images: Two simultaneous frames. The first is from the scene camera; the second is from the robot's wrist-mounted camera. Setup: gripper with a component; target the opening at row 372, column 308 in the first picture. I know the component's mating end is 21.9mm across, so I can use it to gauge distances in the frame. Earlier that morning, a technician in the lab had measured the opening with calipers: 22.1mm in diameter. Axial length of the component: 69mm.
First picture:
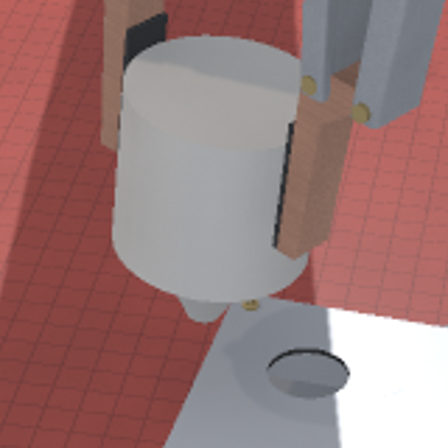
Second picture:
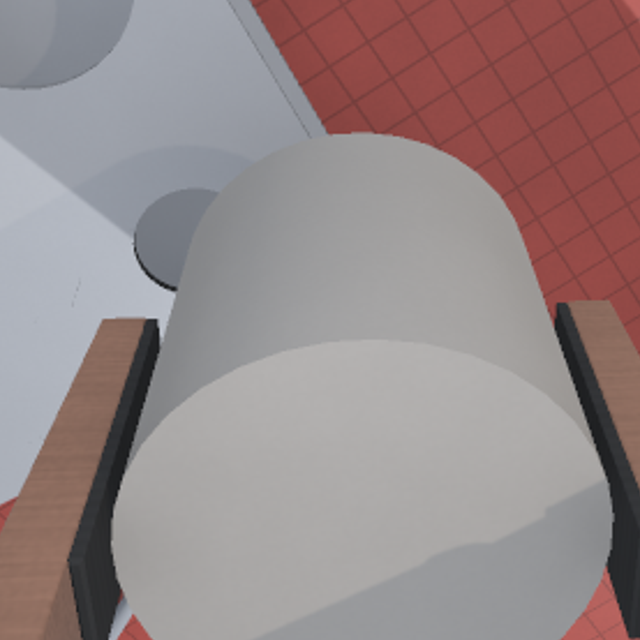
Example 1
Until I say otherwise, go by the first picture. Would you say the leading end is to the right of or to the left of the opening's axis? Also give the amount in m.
left, 0.028 m
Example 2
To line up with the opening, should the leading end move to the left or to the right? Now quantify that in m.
right, 0.028 m
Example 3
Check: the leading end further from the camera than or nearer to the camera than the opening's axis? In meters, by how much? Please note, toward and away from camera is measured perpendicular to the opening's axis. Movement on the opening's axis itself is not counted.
further, 0.011 m
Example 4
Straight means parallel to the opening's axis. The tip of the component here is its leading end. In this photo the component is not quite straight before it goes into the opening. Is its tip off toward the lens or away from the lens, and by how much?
Away from the lens, 1.9°
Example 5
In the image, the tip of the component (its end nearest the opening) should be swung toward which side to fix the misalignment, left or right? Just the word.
right
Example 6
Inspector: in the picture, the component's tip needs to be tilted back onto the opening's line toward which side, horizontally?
Right
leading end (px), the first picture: (203, 312)
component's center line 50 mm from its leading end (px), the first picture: (220, 155)
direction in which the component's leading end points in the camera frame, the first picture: [-0.16, 0.72, 0.67]
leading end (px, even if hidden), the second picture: (355, 210)
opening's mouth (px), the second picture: (195, 242)
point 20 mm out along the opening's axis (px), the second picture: (187, 303)
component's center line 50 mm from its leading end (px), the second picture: (361, 415)
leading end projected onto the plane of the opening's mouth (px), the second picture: (349, 182)
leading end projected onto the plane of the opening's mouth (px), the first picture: (203, 345)
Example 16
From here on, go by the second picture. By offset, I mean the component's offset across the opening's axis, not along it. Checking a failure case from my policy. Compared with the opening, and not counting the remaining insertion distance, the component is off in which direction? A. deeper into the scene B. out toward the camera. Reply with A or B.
B
